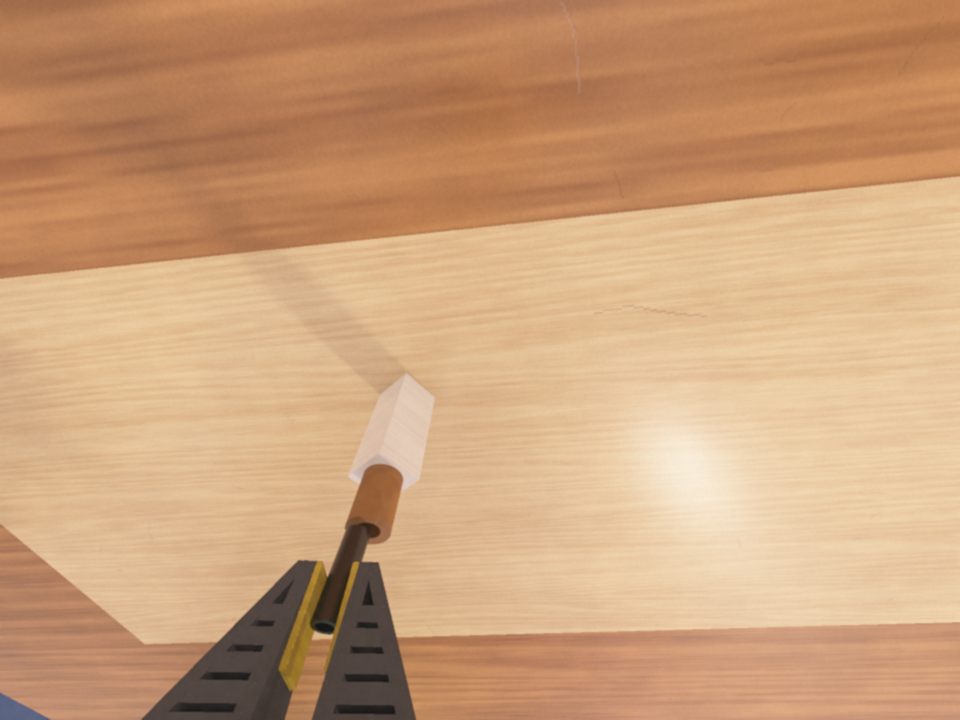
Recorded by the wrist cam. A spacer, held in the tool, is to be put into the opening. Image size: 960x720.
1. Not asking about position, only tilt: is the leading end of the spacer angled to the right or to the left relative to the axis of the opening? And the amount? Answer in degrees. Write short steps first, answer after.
Leading end at (358, 532)
20 mm back along its center line: (326, 621)
If it were straight, that would be at (329, 622)
The difference has a component of 3.1 px to the left
At about 5.15 px/mm, that's 3.1 / 5.15 = 0.6 mm
Its rear end leans asin(0.6 / 20) = 2° that way, so its leading end points to the right
Final answer: Right, 2 degrees
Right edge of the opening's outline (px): (380, 533)
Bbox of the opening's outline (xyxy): [355, 522, 380, 538]
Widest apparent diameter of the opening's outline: 26 px
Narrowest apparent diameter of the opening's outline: 15 px
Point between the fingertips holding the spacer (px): (341, 572)
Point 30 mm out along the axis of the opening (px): (324, 676)
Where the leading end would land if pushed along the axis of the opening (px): (359, 527)
